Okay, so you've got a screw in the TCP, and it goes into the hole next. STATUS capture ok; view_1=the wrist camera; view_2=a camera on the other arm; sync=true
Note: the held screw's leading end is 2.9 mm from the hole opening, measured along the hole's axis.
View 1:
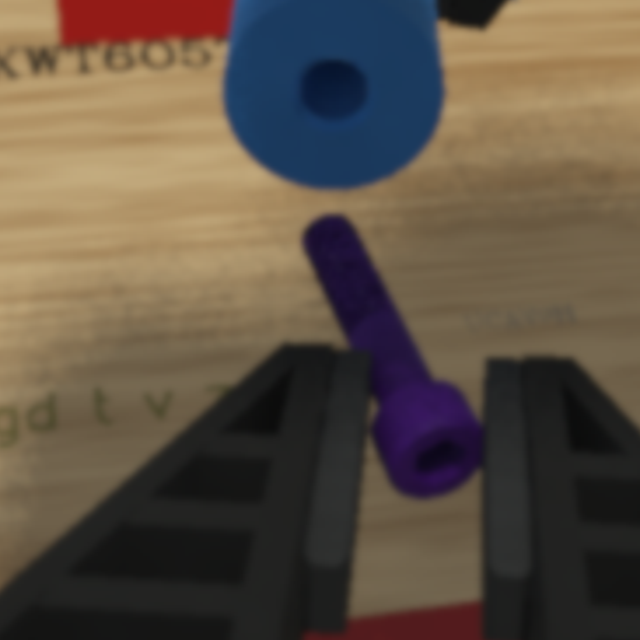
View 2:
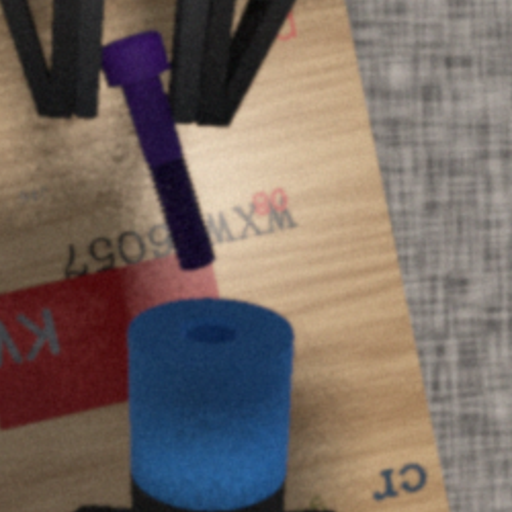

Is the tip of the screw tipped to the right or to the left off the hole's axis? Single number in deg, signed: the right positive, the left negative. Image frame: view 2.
+17.4
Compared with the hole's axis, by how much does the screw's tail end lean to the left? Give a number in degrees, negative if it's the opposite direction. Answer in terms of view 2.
+17.4
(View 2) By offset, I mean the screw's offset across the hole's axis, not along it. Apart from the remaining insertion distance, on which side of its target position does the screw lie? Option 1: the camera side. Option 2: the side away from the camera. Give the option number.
2
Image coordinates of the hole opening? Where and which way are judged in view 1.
(334, 94)
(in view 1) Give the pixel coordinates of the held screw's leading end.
(327, 235)
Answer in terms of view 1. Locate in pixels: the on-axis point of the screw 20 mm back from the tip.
(423, 429)
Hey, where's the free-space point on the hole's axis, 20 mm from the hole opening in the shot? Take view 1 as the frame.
(331, 255)
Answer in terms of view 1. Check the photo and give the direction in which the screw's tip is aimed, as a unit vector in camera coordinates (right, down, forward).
[-0.33, -0.44, 0.83]
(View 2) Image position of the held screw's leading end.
(198, 263)
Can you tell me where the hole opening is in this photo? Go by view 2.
(211, 329)
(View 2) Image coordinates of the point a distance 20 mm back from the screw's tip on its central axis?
(136, 69)
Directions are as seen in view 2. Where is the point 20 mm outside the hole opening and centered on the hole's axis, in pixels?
(216, 113)
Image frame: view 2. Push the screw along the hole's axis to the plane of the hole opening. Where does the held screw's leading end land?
(197, 290)
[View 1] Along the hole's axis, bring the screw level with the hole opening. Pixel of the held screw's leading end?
(327, 212)
